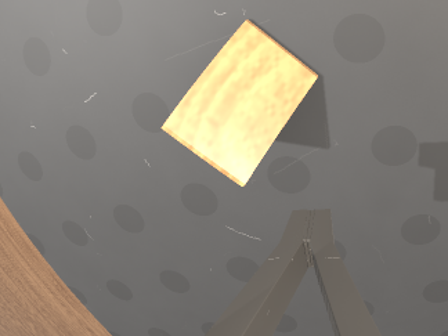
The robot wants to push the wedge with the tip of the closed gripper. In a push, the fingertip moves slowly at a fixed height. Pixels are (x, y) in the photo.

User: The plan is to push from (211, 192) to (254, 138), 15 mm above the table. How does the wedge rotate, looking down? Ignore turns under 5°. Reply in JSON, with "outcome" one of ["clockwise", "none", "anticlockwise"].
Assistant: {"outcome": "anticlockwise"}
